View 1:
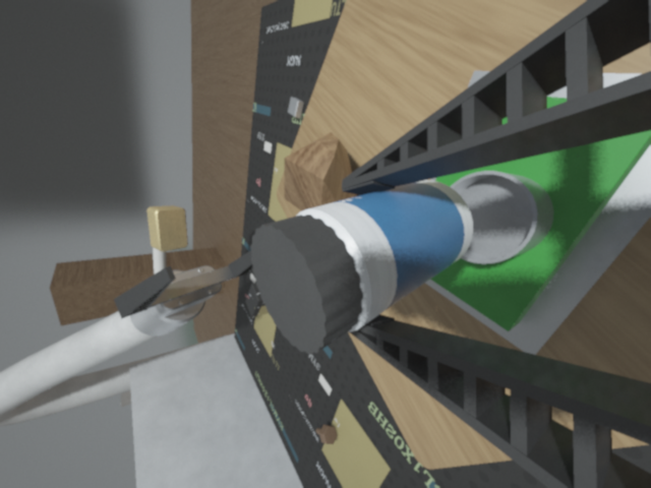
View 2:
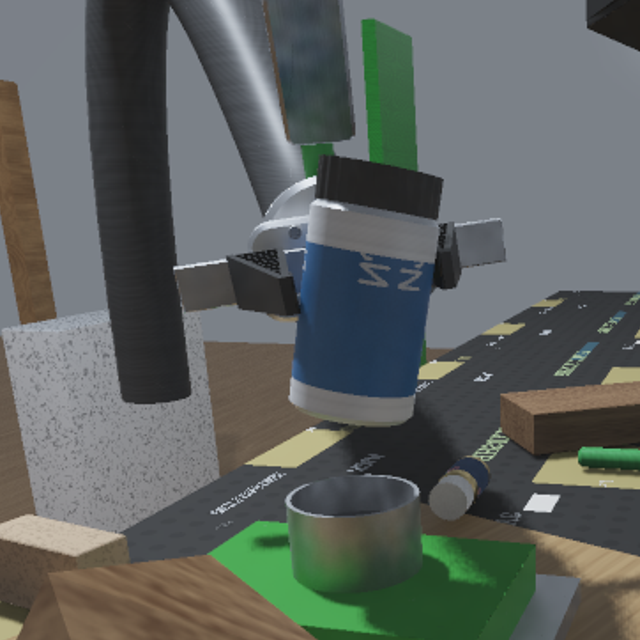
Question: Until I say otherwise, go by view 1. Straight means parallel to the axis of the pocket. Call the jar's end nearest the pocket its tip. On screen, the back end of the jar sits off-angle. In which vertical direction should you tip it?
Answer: Up
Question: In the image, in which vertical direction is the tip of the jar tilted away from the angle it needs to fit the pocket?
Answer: Up
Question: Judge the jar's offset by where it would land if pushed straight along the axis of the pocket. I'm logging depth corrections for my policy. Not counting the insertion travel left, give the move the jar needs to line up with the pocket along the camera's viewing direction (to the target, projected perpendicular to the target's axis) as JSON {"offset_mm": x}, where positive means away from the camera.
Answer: {"offset_mm": -8.7}
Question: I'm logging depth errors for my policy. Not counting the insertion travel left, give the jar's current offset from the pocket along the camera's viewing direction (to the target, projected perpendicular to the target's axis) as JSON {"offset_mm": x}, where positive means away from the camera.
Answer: {"offset_mm": 8.7}
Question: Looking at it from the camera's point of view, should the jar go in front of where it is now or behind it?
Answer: front
